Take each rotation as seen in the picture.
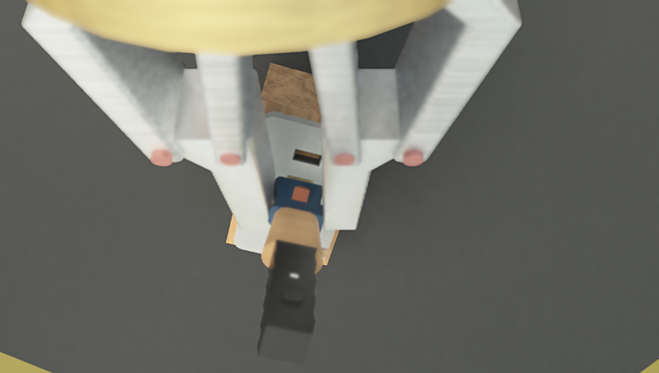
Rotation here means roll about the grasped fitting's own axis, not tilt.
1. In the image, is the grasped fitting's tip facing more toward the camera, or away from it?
Away
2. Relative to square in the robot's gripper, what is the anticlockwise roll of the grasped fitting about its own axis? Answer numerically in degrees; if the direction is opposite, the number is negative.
-14
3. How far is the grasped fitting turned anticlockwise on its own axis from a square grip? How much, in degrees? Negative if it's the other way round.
-14
